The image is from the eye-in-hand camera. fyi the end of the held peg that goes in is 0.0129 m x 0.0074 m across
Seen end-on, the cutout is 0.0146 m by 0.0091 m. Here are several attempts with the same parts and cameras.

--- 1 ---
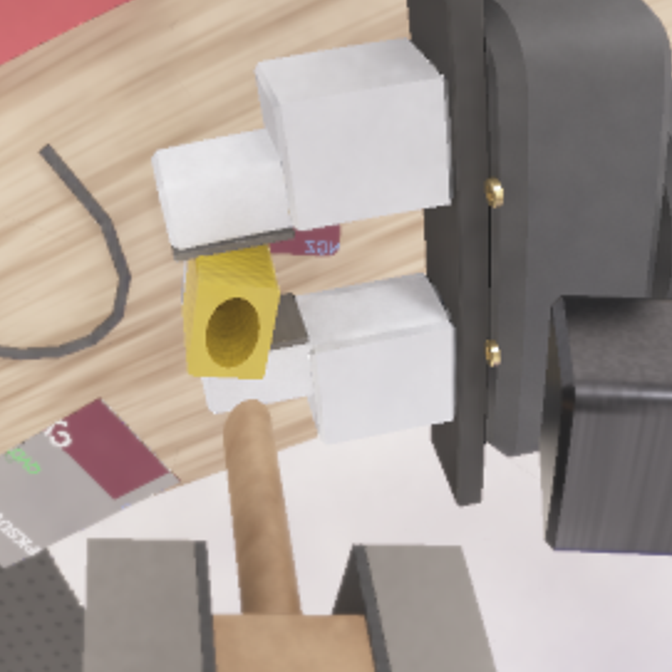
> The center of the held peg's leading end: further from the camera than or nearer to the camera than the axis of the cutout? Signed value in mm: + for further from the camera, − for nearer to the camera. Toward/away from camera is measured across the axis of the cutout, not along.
2
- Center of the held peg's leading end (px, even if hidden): (246, 429)
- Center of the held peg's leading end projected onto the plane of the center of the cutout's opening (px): (234, 340)

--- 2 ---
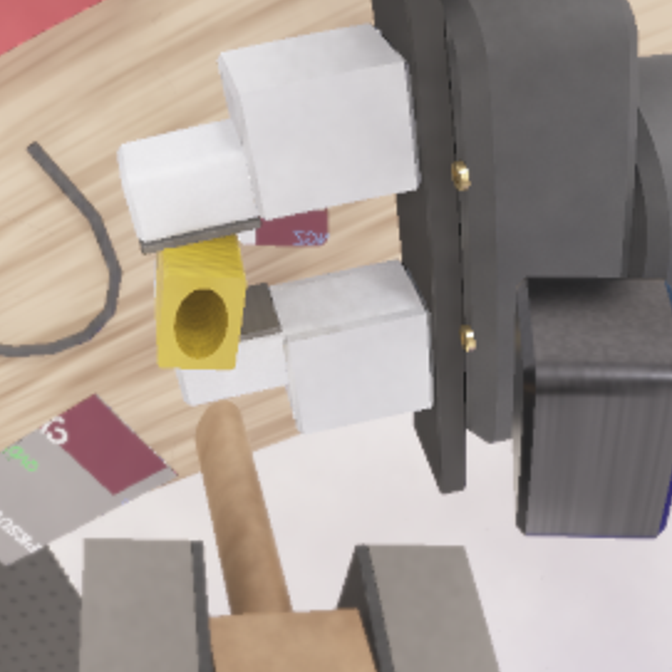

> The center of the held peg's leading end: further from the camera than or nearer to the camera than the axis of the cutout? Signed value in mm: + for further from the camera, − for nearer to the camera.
3
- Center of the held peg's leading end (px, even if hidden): (218, 431)
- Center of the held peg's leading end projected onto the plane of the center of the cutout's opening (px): (208, 338)

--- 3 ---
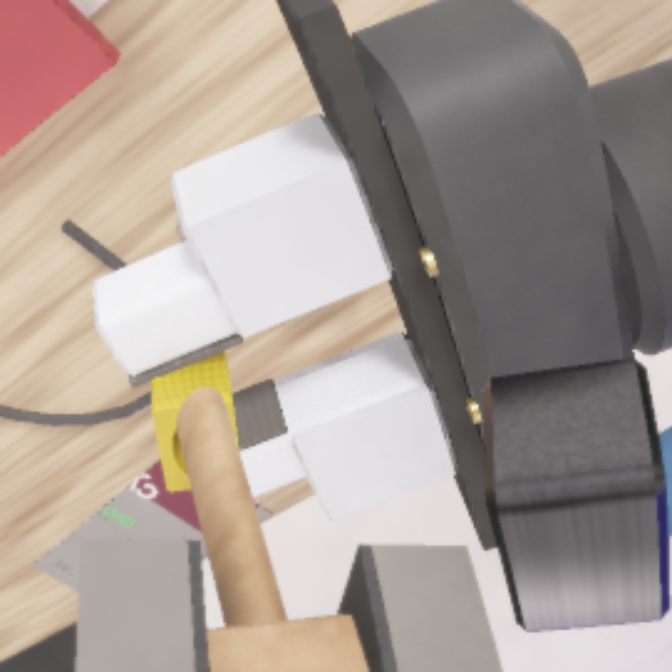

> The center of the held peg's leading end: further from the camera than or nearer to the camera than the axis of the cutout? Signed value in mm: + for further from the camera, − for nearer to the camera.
-18
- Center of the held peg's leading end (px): (200, 415)
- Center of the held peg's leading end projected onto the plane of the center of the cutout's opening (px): (195, 363)

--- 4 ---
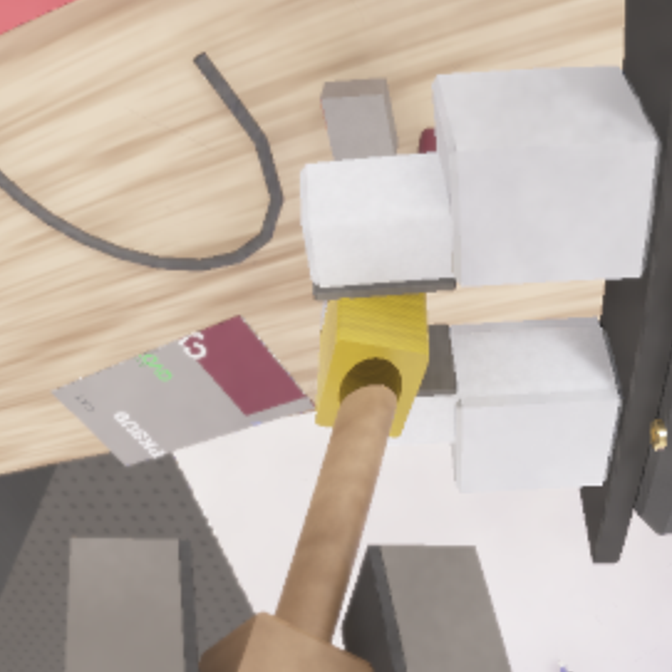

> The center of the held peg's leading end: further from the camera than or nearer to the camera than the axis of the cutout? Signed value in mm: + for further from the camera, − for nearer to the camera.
2
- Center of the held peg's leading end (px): (367, 406)
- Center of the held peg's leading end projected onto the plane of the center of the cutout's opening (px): (367, 401)

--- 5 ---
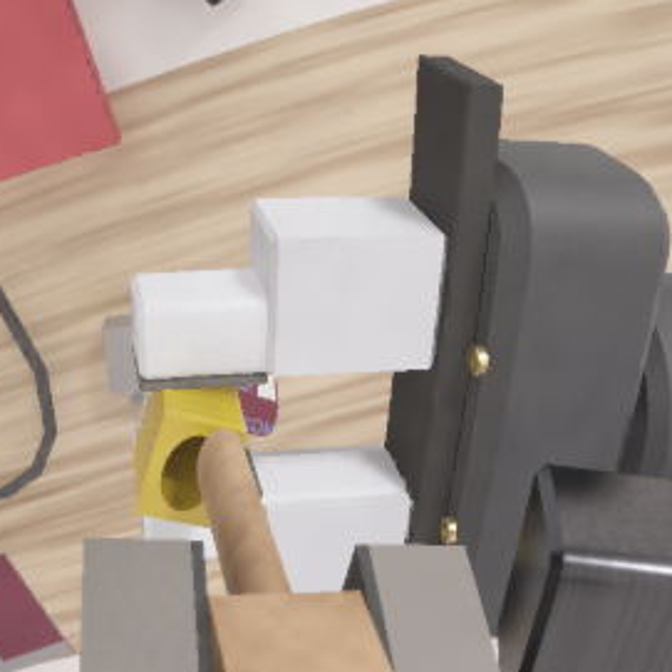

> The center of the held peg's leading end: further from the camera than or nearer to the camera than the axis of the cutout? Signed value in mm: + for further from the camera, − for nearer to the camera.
-3
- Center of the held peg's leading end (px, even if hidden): (219, 462)
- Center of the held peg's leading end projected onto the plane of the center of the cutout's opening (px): (218, 453)

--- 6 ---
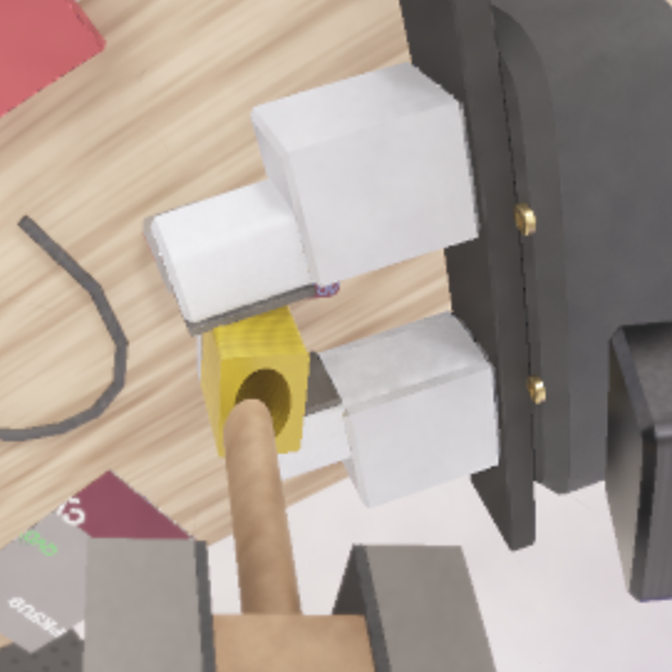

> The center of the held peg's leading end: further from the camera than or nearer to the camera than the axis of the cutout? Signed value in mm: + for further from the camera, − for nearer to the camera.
0
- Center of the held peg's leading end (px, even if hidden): (246, 429)
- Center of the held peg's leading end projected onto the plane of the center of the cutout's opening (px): (243, 415)

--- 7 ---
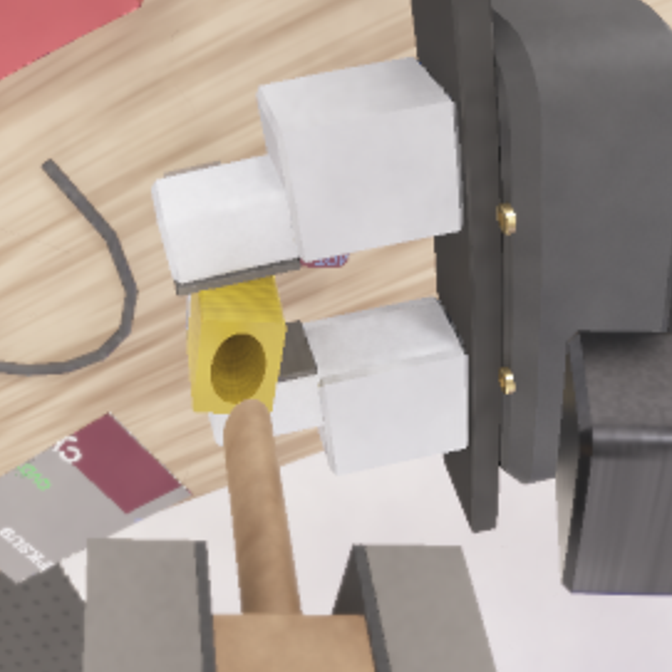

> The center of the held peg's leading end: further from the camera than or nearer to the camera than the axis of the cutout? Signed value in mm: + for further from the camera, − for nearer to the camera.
0
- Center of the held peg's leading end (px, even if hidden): (246, 429)
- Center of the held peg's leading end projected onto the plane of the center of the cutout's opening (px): (238, 369)

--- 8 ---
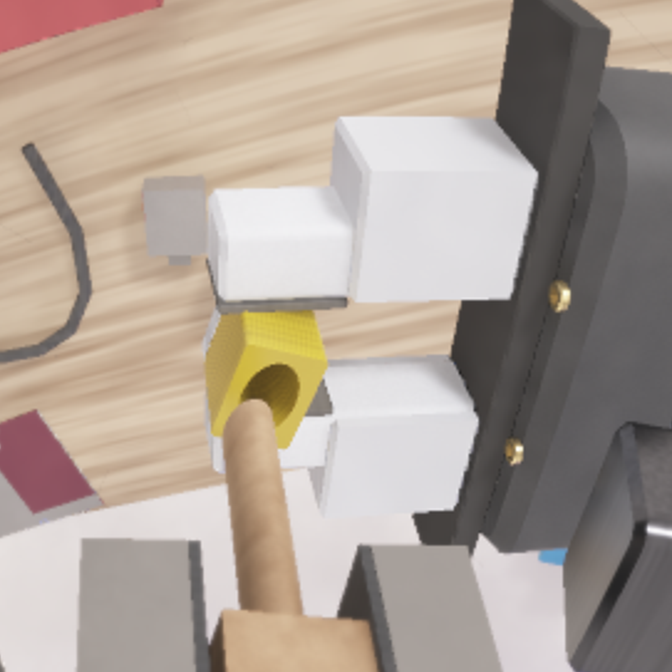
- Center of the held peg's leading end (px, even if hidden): (246, 429)
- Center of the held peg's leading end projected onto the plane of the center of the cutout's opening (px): (242, 399)
